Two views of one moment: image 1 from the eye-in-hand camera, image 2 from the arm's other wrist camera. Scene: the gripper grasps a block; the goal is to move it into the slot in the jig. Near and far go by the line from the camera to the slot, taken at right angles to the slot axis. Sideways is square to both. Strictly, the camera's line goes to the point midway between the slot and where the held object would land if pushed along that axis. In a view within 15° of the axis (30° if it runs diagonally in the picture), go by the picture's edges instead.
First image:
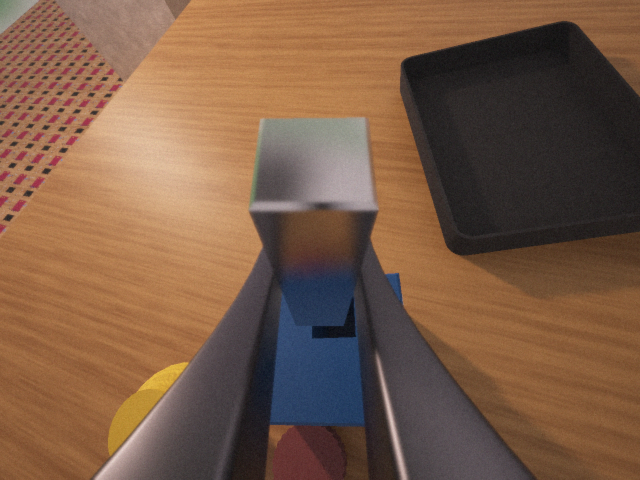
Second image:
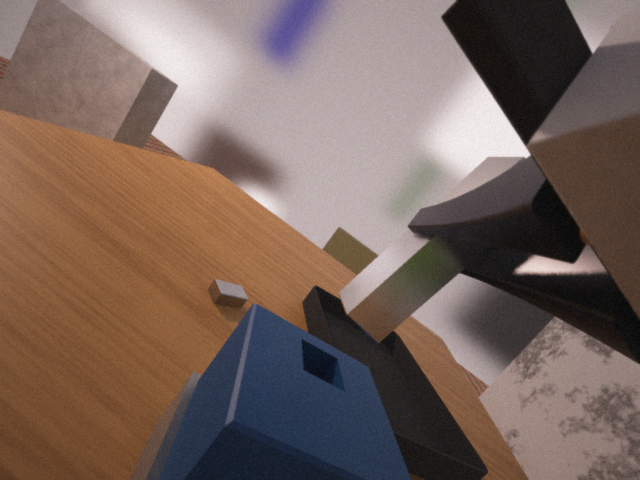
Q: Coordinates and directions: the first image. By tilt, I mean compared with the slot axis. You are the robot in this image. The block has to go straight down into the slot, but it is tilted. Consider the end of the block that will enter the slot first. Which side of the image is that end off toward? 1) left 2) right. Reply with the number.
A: 1
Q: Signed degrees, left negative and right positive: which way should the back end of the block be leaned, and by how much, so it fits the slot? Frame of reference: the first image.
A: -11°
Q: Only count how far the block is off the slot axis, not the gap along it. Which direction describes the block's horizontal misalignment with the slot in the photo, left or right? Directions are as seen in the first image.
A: Left
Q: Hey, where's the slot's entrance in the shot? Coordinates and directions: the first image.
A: (333, 315)
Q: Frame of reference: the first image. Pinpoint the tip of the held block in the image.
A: (319, 302)
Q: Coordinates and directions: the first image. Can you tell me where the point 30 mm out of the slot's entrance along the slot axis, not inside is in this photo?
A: (320, 297)
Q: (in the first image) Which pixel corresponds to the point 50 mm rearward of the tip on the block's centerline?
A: (317, 247)
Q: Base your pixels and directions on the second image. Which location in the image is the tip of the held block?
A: (356, 317)
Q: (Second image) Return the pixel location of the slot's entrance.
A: (322, 363)
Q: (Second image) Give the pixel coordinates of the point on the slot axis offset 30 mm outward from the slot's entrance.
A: (366, 308)
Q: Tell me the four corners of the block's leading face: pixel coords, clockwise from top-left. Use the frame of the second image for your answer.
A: (339, 295), (364, 319), (374, 342), (346, 315)
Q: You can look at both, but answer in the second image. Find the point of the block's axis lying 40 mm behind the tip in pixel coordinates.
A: (433, 249)
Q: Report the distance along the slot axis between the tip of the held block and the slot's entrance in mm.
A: 25 mm
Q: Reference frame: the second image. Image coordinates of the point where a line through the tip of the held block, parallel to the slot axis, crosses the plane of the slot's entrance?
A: (319, 363)
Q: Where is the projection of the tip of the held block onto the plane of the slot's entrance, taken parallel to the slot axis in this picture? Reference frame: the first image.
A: (330, 316)
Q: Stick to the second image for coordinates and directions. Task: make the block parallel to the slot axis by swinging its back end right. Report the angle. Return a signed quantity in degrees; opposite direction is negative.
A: -9
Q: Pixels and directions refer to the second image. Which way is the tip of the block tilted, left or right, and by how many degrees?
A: Left, 9 degrees
